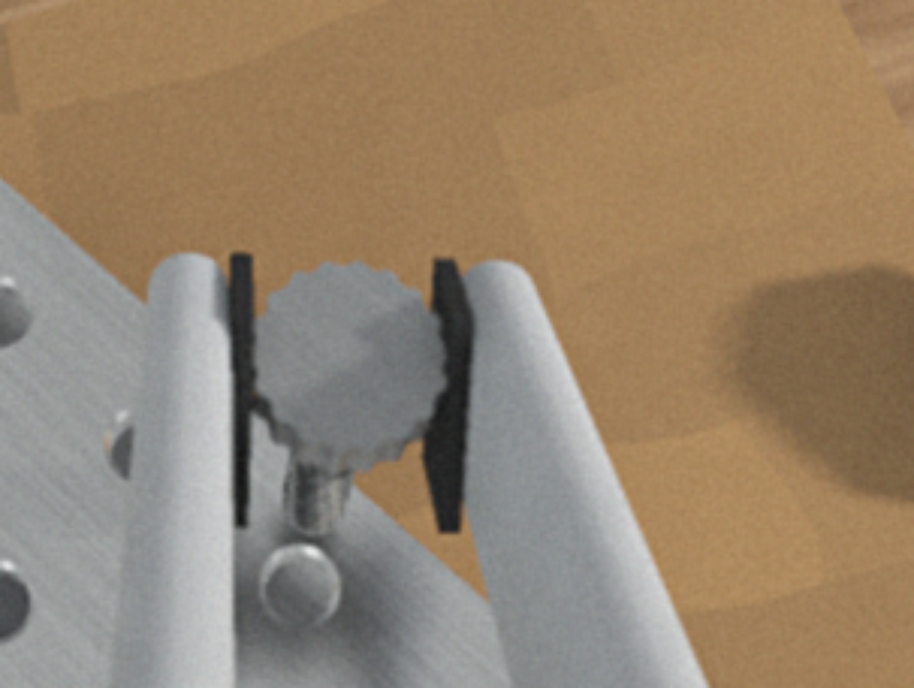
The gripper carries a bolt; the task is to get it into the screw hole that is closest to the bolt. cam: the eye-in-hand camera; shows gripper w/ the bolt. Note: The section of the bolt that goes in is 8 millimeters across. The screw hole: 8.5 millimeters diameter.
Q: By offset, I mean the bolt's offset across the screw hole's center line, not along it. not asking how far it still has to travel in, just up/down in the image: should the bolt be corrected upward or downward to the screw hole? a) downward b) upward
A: a
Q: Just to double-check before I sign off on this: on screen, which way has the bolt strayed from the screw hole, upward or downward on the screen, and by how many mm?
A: Upward, 8.7 mm
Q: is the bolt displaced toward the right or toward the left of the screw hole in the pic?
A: toward the right
